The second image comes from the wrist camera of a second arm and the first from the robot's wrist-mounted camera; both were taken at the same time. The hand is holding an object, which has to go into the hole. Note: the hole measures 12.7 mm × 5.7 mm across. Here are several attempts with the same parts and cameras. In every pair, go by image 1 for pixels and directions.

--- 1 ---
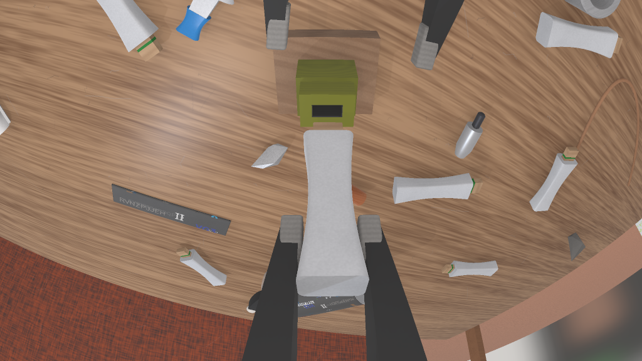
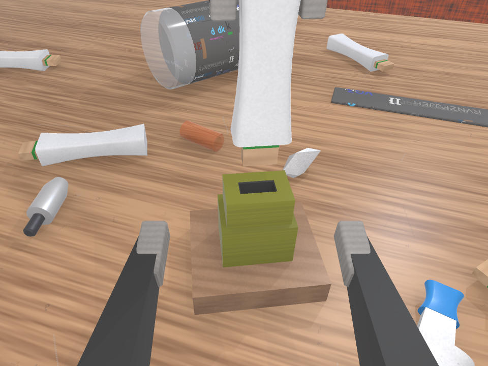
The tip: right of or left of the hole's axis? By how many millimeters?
0.0 mm
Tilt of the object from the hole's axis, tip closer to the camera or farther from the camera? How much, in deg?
0°
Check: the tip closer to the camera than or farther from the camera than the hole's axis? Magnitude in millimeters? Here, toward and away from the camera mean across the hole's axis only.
0.0 mm
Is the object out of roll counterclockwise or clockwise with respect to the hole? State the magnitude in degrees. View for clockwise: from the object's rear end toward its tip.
0°
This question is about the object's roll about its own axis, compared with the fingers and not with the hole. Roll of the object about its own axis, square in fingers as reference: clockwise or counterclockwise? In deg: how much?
0°
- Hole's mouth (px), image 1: (327, 111)
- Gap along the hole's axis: 11.6 mm

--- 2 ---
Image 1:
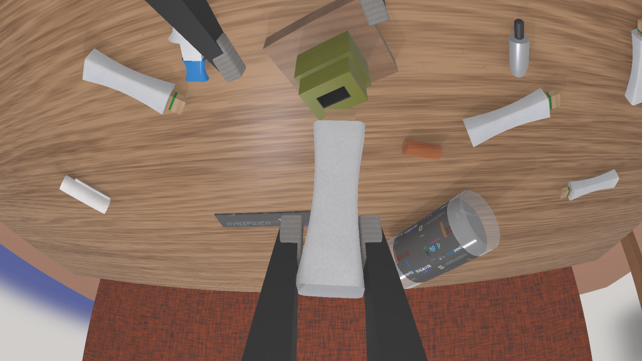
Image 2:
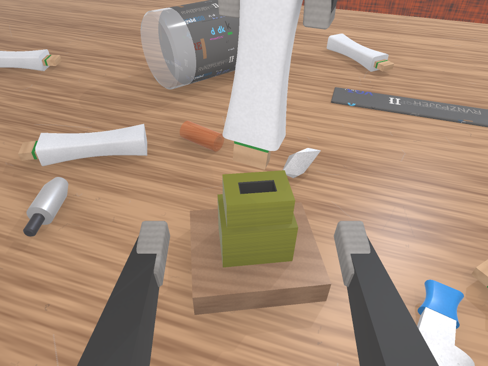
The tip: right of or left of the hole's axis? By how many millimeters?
2.5 mm right
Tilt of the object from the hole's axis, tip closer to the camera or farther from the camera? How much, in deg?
2° closer
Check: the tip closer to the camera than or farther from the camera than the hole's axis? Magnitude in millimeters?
1.0 mm closer
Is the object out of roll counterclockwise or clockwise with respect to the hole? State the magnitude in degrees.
28° clockwise
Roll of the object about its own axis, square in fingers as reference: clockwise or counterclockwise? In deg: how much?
3° counterclockwise
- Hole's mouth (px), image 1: (333, 97)
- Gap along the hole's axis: 11.5 mm
